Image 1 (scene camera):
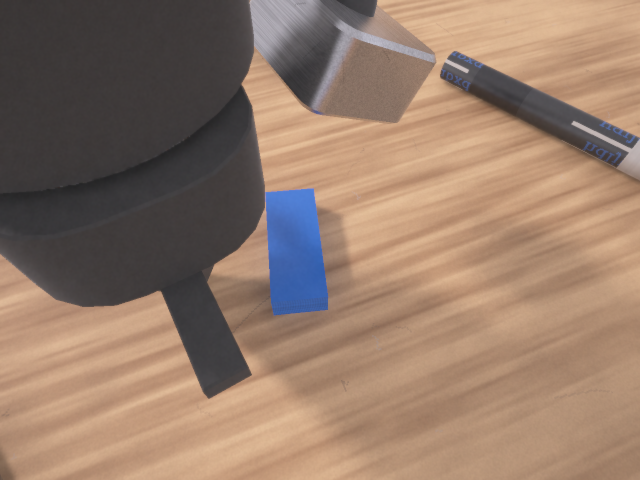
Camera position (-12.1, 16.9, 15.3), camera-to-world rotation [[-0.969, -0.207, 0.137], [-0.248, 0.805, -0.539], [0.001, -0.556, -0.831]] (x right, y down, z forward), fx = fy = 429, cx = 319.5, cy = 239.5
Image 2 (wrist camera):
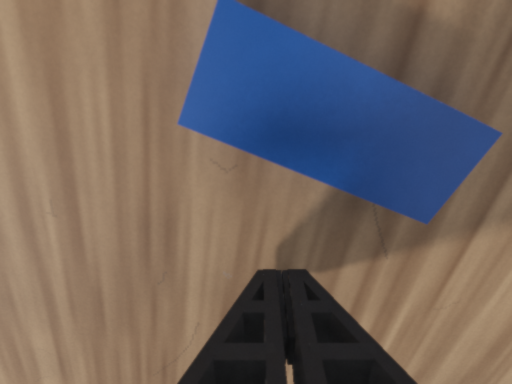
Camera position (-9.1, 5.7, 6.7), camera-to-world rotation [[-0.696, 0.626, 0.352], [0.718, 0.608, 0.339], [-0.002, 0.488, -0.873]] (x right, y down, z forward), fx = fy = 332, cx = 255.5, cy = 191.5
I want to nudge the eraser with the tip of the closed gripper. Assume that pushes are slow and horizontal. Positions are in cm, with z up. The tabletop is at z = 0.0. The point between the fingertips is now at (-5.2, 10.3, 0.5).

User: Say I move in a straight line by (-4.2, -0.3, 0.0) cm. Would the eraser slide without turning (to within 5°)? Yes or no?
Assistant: No

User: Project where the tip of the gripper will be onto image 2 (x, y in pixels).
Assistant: (420, 165)

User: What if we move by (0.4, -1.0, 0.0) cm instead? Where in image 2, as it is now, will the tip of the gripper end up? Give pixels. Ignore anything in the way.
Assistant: (241, 268)

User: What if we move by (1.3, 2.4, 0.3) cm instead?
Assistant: (307, 358)
